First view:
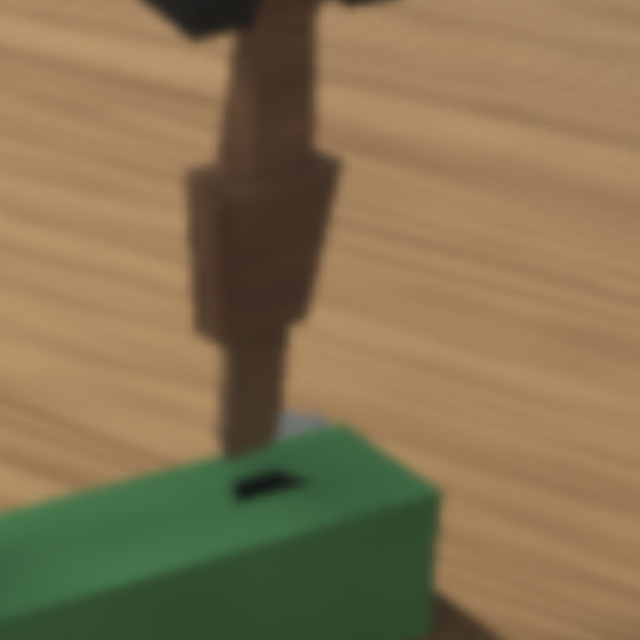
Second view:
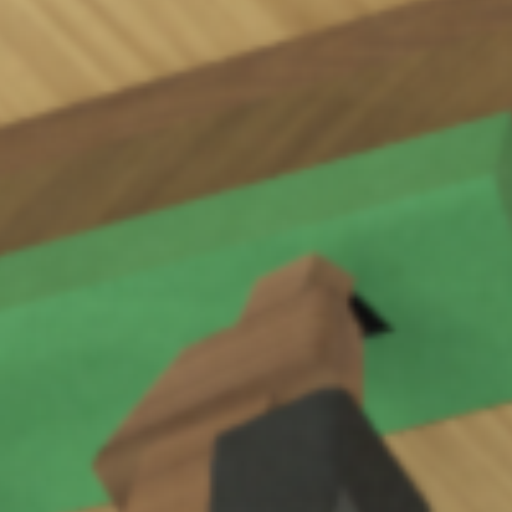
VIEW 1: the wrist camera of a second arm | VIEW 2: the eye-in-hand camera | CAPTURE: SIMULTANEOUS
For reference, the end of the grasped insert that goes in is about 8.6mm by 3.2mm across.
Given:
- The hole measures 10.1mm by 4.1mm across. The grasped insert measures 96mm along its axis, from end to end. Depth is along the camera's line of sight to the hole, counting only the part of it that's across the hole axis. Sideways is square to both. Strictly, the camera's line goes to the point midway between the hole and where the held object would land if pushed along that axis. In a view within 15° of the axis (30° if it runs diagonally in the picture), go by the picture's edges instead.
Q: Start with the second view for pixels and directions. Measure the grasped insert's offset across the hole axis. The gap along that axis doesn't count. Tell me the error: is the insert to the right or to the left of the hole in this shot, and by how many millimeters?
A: To the left, 3.2 millimeters

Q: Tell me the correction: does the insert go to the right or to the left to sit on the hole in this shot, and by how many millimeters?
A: To the right, 3.2 millimeters

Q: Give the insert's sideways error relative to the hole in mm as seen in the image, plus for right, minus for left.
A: -3.2 mm

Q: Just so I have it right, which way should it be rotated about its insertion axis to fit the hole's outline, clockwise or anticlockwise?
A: Clockwise

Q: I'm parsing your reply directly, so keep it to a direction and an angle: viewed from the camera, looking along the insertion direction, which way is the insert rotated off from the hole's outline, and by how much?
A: counterclockwise 9.7°

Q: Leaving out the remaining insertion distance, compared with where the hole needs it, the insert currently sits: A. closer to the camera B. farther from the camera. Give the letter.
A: A

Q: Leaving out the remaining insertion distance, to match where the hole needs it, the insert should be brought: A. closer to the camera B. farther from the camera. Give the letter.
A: B
